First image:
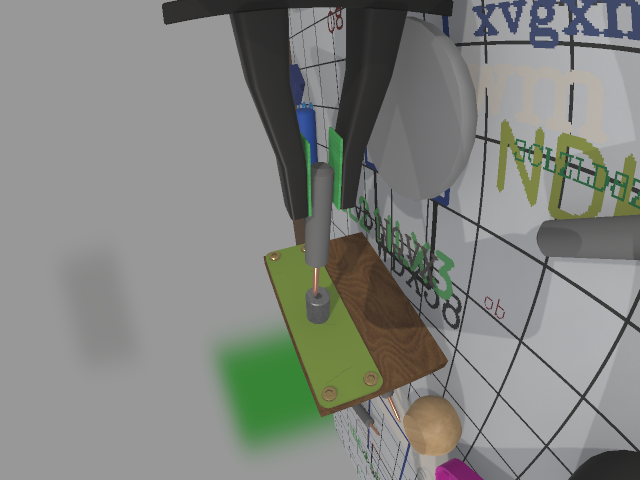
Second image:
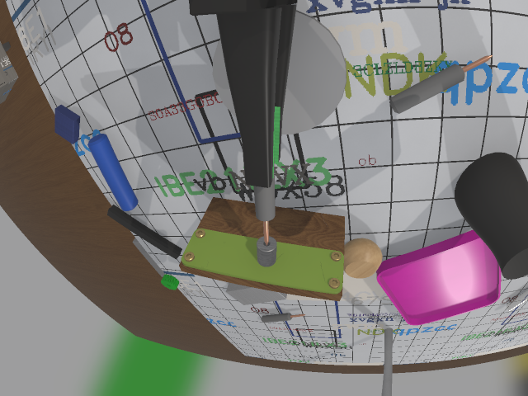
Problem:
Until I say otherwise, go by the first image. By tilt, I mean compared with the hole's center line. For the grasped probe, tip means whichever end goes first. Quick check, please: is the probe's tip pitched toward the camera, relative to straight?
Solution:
Yes
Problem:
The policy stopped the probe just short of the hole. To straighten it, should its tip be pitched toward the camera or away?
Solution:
Its tip should be pitched away from the camera.
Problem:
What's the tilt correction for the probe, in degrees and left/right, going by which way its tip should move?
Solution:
2° right
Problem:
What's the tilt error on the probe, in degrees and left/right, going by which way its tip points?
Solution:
2° left
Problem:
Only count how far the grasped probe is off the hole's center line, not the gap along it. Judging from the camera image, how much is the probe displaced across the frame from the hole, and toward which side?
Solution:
1.3 mm toward the left
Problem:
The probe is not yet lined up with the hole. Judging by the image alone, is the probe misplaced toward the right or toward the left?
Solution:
Toward the left
